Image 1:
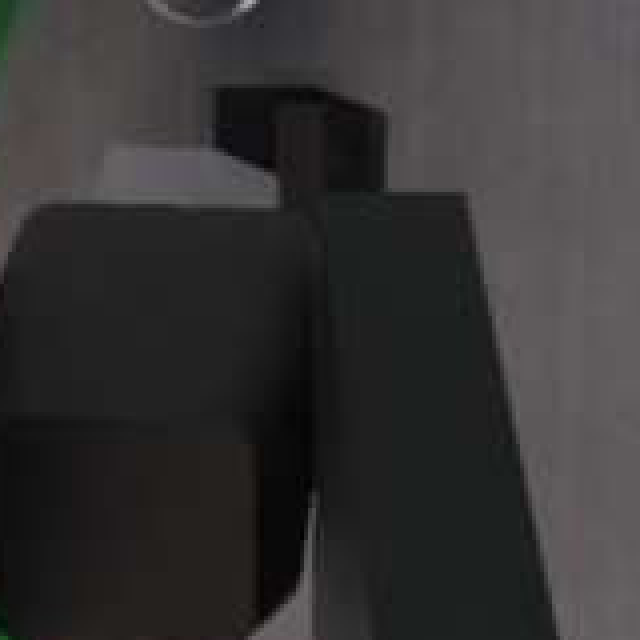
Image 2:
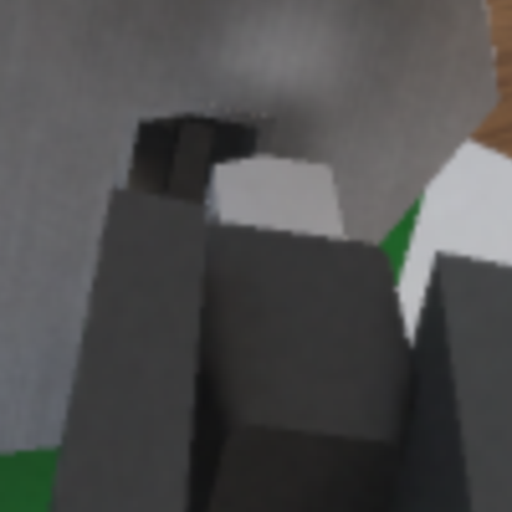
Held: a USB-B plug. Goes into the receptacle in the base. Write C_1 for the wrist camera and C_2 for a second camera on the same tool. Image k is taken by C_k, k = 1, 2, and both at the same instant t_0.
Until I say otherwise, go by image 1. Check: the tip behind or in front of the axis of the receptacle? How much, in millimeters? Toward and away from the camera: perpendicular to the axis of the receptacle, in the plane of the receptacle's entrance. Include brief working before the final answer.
Image 1: tip at (195, 232), receptacle at (299, 176)
Image 2: tip at (260, 209), receptacle at (189, 170)
Let g be the gap along the axis, d the offset away from image 1's camera, and s the offset to the right in image 1
s ≈ -4.9 mm
In image 1 it looks 1.8 mm out along the axis: 0.3 g + 0.95 d + 0.05 s = 1.8
In image 2 it looks 1.9 mm out along the axis: 0.5 g - 0.86 d + 0.01 s = 1.9
Solving: g = 4.9 mm, d = 0.6 mm
=> behind, 0.6 mm
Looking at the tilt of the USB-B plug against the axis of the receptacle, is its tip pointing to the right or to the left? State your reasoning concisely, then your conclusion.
Tip at (195, 232)
30 mm back along its center line: (121, 528)
If it were straight, that would be at (206, 502)
The difference has a component of 87.0 px to the left
At about 28.42 px/mm, that's 87.0 / 28.42 = 3.1 mm
Its back end leans asin(3.1 / 30) = 6° that way, so its tip points to the right
=> right
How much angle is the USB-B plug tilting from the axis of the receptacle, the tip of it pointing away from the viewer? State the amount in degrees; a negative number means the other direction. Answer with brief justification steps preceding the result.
Tip at (195, 232)
30 mm back along its center line: (121, 528)
If it were straight, that would be at (206, 502)
The difference has a component of 20.2 px away from the viewer
At about 26.34 px/mm, that's 20.2 / 26.34 = 0.8 mm
Its back end leans asin(0.8 / 30) = 2° that way, so its tip points toward the viewer
=> -2
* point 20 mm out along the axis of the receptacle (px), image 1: (322, 329)
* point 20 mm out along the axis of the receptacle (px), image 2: (167, 342)
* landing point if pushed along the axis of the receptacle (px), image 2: (263, 171)
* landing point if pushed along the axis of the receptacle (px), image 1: (193, 198)
